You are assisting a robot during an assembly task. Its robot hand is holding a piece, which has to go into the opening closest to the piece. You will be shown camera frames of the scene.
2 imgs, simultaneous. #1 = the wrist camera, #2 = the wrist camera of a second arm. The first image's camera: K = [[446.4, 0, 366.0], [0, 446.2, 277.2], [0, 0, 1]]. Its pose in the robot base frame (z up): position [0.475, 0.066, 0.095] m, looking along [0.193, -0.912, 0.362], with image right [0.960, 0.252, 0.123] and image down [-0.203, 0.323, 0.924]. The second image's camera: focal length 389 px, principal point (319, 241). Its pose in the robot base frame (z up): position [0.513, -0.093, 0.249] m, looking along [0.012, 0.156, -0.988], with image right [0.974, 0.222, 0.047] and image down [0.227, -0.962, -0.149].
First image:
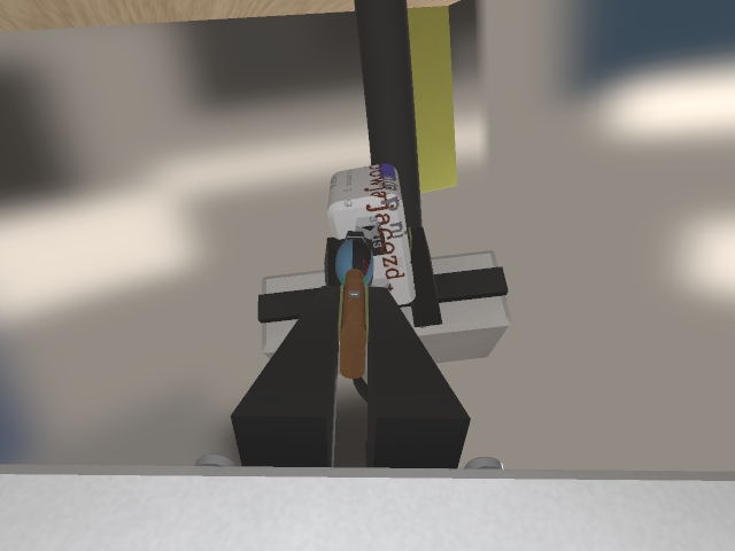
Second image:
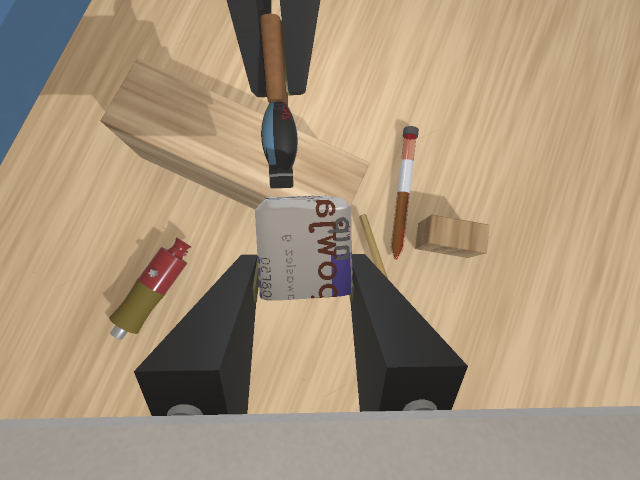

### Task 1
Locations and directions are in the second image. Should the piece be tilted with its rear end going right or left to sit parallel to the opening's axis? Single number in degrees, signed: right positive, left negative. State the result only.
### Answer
0
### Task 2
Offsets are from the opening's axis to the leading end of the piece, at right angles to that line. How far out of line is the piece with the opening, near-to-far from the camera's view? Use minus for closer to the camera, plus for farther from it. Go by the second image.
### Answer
-1.9 mm
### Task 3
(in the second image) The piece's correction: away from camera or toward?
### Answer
Away from the camera.
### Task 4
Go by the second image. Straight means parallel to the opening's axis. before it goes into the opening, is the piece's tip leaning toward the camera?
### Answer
yes
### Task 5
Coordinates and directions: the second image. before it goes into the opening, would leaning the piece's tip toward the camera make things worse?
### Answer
yes
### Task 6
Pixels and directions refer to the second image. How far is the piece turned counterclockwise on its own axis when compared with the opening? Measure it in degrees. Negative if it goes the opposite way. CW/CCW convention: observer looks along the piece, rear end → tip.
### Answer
-12
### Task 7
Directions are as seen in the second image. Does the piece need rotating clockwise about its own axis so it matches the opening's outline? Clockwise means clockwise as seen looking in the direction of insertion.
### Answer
no
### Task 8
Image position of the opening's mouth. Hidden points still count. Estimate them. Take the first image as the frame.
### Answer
(368, 227)
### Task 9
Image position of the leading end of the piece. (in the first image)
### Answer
(355, 239)
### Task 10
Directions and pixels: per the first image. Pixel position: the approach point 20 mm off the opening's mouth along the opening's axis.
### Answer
(369, 266)
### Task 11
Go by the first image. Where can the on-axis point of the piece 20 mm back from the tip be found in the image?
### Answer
(354, 278)
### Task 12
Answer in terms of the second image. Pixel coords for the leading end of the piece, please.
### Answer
(282, 187)
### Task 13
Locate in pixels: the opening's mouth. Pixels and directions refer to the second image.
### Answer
(296, 196)
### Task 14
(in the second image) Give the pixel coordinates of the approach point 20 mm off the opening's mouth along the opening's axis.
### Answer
(293, 131)
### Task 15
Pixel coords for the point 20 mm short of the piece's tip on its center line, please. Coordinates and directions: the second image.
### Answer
(279, 121)
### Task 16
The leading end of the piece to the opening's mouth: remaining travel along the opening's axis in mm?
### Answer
2.9 mm
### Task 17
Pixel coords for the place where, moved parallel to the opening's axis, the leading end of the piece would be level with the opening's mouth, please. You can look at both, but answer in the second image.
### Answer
(282, 197)
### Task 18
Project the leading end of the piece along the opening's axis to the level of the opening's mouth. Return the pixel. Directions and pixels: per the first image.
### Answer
(355, 234)
